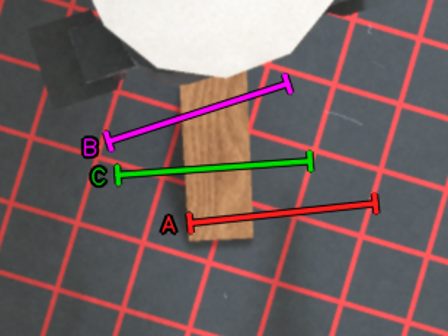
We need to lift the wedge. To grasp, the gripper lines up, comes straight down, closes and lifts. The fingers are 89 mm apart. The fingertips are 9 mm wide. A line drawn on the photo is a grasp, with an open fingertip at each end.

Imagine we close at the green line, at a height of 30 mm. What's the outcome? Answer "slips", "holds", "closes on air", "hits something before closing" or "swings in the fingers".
closes on air
